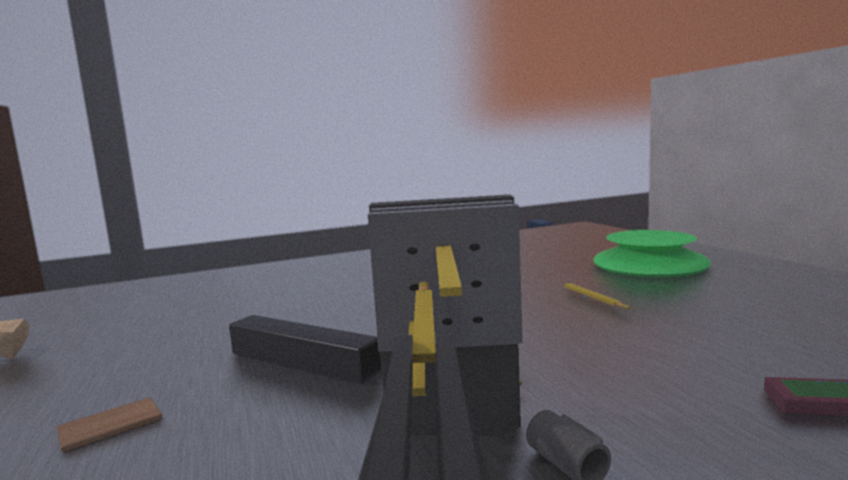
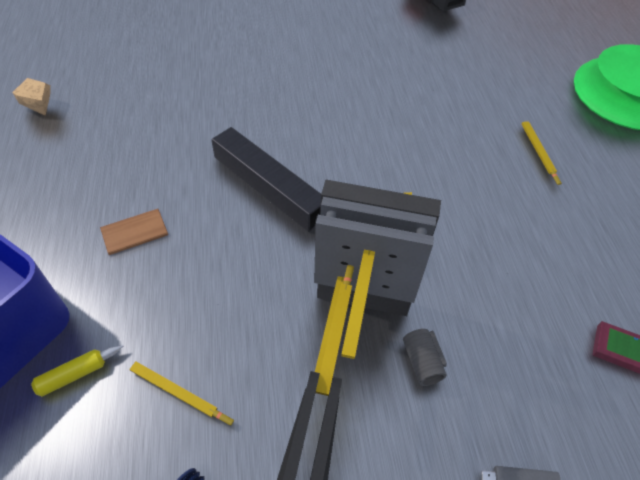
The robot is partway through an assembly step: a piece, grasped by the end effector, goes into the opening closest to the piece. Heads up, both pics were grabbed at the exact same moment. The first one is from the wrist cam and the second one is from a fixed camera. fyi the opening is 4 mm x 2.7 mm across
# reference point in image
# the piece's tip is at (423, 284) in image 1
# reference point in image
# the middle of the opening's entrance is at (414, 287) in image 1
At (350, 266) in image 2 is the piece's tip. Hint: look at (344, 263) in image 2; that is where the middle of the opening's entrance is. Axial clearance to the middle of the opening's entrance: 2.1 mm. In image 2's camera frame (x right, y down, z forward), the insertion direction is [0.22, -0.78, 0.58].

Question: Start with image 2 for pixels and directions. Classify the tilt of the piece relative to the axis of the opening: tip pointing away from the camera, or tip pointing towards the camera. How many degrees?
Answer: 0 deg
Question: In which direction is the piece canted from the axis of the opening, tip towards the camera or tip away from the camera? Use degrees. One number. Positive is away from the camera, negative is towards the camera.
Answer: 0
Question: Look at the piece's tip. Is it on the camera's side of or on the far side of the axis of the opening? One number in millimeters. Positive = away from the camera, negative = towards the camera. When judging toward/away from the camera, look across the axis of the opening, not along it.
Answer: -2
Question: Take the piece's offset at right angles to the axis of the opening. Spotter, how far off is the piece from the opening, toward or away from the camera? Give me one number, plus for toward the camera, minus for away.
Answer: +2 mm
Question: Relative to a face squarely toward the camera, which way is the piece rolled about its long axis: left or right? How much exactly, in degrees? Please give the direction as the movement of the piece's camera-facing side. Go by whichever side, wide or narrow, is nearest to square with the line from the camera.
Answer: Unclear from this view: probably between 34 deg left and 25 deg right. I'd look again from closer, or from another side.
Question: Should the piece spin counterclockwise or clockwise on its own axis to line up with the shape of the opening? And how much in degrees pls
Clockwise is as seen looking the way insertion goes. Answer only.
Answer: Counterclockwise, 1 deg
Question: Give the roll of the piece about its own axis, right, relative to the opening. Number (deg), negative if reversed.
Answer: 1
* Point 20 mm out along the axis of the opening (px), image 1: (413, 303)
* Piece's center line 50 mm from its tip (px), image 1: (423, 332)
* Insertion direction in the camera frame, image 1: [0.00, -0.19, 0.98]
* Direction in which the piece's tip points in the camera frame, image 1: [0.00, -0.19, 0.98]
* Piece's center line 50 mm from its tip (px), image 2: (330, 356)
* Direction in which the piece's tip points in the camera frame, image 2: [0.22, -0.78, 0.58]
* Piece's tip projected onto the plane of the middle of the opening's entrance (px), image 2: (351, 263)
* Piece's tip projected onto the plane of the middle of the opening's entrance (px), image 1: (423, 282)
